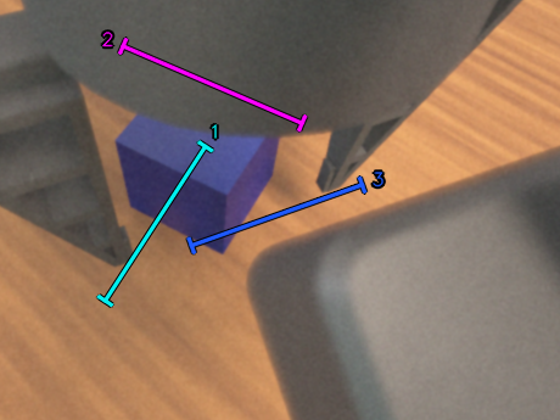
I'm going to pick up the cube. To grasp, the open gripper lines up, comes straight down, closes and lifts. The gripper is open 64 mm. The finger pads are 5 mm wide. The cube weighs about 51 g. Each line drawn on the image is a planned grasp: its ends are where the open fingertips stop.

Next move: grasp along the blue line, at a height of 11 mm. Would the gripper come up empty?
Yes
